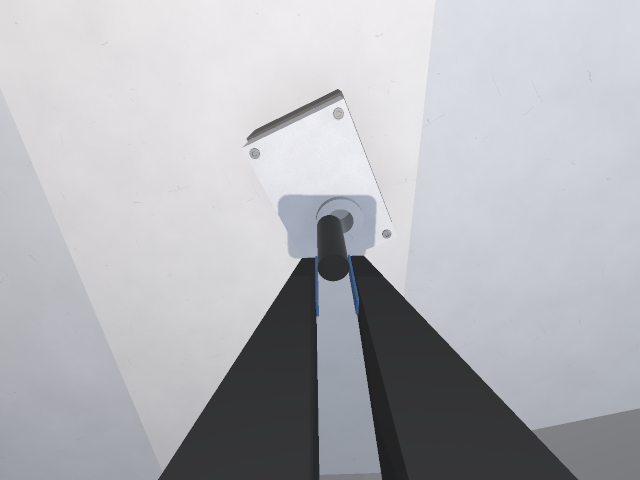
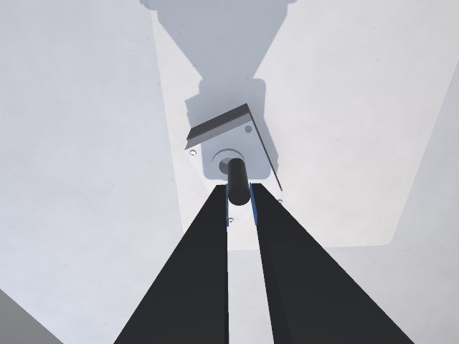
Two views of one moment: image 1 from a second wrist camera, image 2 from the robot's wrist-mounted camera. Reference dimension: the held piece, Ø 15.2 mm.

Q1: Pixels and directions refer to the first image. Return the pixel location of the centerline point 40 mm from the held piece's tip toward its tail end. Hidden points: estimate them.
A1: [332, 259]
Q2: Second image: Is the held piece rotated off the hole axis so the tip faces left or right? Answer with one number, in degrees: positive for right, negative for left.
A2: 0.0
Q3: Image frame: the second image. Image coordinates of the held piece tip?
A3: [236, 166]
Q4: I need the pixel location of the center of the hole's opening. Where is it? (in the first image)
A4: [340, 221]
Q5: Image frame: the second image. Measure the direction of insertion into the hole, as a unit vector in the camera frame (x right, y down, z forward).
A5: [-0.02, -0.45, 0.89]
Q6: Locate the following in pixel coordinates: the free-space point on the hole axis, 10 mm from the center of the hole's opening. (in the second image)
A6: [228, 171]
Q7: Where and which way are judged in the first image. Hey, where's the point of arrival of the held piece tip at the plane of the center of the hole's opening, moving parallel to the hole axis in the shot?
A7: [329, 224]
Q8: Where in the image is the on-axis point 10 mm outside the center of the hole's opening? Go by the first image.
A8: [341, 228]
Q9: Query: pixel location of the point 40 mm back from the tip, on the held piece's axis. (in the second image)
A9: [238, 190]
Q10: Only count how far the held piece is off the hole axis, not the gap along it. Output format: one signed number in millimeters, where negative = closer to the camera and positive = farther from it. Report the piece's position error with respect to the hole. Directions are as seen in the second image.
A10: -1
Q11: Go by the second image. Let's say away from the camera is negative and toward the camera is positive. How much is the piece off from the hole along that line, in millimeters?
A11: +1 mm
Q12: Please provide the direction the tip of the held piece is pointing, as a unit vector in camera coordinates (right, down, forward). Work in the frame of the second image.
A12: [-0.02, -0.45, 0.89]
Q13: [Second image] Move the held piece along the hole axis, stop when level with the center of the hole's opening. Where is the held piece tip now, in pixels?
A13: [236, 164]
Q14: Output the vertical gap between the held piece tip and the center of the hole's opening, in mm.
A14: 3 mm
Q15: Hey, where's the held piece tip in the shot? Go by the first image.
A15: [329, 226]
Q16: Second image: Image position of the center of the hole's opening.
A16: [228, 166]
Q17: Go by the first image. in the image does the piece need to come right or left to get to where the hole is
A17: right
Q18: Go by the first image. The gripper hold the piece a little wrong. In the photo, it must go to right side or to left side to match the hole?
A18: Right side
